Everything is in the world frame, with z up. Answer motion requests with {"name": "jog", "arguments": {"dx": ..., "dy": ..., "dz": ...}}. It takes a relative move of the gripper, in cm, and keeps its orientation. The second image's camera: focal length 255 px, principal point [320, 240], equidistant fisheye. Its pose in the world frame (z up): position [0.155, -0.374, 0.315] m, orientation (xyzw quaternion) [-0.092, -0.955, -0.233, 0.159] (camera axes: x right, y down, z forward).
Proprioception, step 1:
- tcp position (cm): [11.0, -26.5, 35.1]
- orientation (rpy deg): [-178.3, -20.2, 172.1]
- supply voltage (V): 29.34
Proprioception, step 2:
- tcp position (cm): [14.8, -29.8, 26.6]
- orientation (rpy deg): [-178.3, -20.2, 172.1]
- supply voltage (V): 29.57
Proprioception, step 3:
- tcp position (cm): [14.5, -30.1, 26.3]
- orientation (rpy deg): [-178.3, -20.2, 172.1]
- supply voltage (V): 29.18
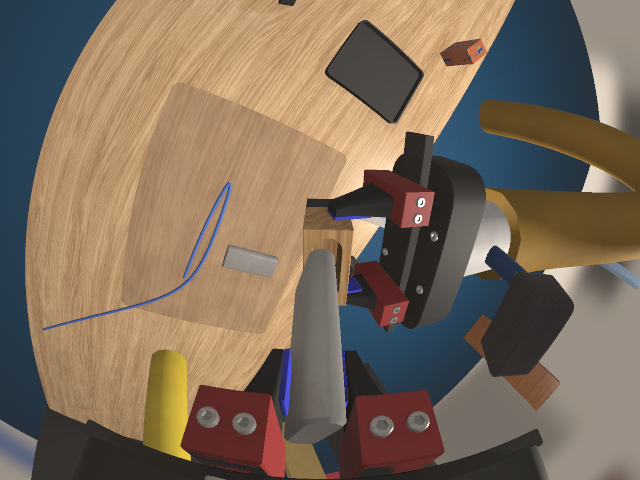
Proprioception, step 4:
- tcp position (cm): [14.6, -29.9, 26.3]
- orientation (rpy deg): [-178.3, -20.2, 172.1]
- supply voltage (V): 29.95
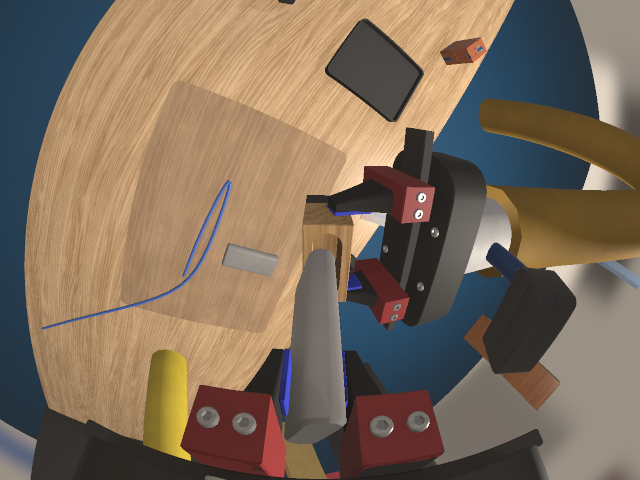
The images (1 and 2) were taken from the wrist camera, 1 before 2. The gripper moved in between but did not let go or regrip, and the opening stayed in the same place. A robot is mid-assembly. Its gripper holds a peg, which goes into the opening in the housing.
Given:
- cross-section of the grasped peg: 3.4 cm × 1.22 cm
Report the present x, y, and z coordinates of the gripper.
[14.6, -29.9, 26.3]
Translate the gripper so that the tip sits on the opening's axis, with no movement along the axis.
{"name": "jog", "arguments": {"dx": -0.6, "dy": -0.3, "dz": 0.2}}
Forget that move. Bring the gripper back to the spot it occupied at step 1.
{"name": "jog", "arguments": {"dx": -3.6, "dy": 3.4, "dz": 8.8}}
